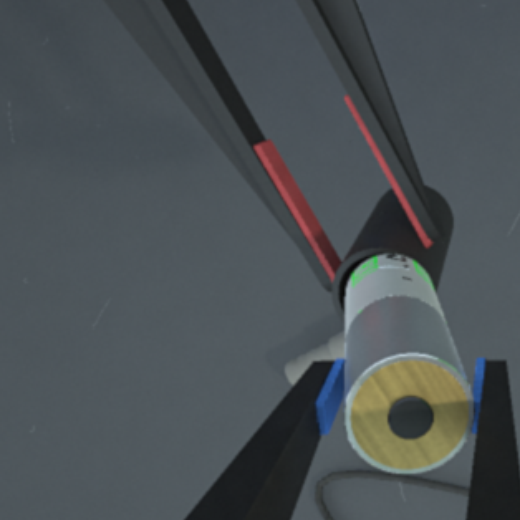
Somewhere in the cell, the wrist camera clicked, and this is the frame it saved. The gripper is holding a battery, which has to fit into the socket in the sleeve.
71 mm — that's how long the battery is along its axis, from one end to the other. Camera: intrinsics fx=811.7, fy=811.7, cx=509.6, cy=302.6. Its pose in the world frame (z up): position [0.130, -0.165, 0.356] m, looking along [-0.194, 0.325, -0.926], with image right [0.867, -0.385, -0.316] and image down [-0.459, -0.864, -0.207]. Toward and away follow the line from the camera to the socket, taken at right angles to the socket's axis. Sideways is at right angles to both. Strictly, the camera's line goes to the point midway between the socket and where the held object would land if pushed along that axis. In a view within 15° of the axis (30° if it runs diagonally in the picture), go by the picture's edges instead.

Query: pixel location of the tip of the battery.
(390, 296)

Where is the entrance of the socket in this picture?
(382, 296)

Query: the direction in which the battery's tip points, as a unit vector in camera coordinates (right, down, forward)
[-0.19, -0.28, 0.94]

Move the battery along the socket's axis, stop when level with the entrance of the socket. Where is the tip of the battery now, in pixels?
(392, 291)

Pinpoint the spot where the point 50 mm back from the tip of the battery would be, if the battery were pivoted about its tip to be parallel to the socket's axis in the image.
(348, 401)

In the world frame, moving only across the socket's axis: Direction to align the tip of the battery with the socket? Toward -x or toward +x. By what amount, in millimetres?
-x, 3 mm

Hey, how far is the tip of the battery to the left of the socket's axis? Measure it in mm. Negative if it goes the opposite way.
-2

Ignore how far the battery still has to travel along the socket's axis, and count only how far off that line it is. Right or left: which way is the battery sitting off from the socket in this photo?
right

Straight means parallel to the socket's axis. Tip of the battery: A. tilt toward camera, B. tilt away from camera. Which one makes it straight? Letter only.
A

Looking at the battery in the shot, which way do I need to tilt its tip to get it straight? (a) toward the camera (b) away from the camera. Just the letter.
a

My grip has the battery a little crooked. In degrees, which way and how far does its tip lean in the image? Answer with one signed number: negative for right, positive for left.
8°

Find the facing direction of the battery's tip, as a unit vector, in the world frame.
[-0.21, 0.62, -0.75]

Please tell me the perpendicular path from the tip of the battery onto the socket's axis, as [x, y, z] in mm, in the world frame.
[-2.7, 0.0, 0.0]

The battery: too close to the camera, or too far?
Too close

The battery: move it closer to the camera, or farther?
Farther
